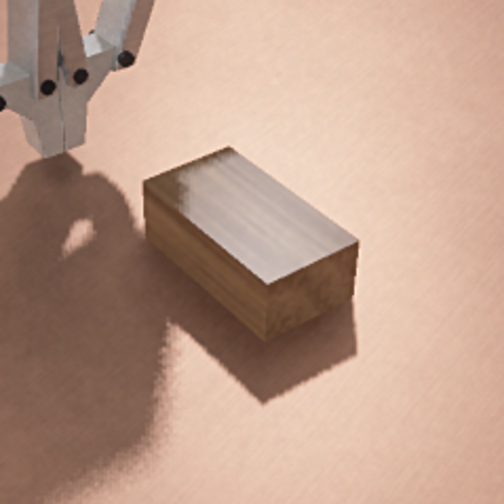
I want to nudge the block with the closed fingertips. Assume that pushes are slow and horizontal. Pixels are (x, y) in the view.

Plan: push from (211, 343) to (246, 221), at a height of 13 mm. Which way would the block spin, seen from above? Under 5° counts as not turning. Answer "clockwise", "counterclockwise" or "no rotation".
counterclockwise
